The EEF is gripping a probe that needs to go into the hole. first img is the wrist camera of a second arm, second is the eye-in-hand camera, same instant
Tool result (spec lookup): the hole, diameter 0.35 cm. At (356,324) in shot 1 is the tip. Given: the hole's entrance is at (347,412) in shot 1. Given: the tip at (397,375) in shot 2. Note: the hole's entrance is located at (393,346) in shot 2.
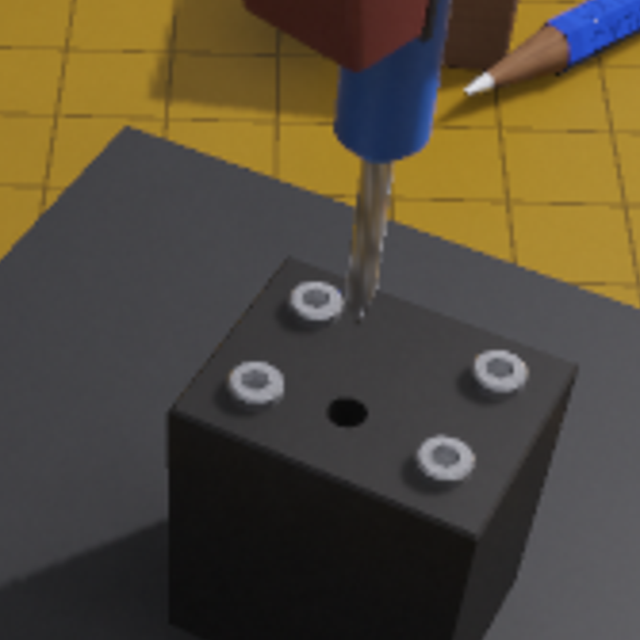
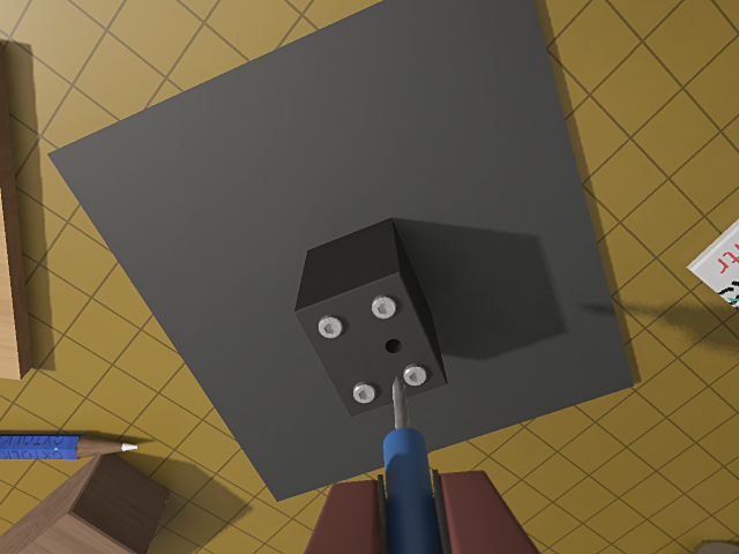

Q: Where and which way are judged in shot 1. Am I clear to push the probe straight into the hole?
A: Yes. It's lined up and straight, so guide it straight in.
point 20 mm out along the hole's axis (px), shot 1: (370,229)
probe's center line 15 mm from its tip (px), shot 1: (376,171)
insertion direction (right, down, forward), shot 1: [0.00, 0.58, 0.81]
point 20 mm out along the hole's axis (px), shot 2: (399,408)
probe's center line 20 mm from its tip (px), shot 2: (405,450)
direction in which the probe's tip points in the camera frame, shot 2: [-0.01, -0.43, 0.90]
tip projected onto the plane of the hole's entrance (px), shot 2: (394,346)
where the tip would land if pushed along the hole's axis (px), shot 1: (345,413)
